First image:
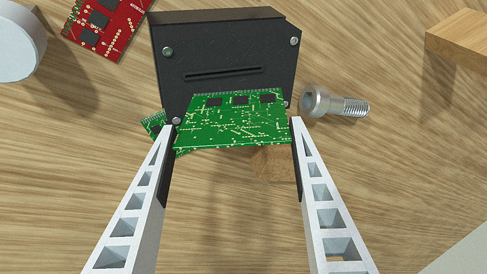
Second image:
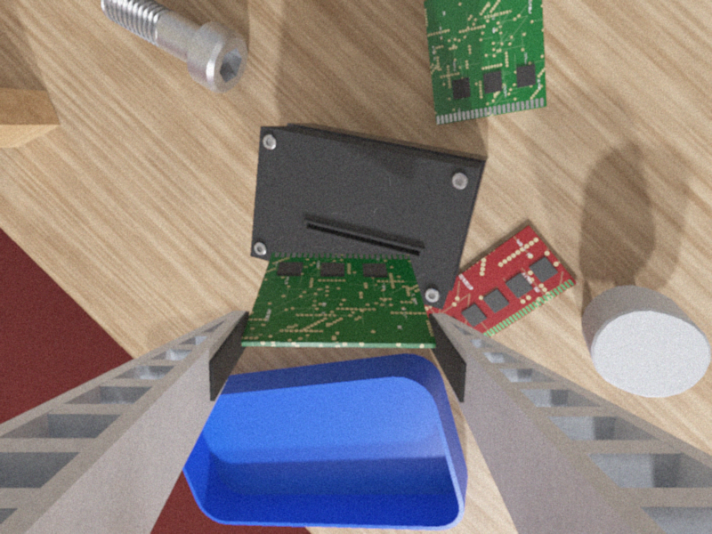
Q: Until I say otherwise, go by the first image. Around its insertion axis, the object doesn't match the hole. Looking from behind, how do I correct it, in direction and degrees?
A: Clockwise by 7°
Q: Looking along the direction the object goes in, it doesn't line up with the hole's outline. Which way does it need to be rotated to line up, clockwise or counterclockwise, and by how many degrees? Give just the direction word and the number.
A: clockwise 7
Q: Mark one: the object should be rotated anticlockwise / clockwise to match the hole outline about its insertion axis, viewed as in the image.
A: clockwise
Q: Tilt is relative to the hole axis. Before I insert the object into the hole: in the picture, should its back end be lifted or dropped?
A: Dropped
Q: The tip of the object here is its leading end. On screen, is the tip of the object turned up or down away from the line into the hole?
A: down
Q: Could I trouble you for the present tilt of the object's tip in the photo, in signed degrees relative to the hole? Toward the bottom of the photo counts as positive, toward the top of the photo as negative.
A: +6°
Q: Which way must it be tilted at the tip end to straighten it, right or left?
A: left
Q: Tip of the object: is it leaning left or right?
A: Right.
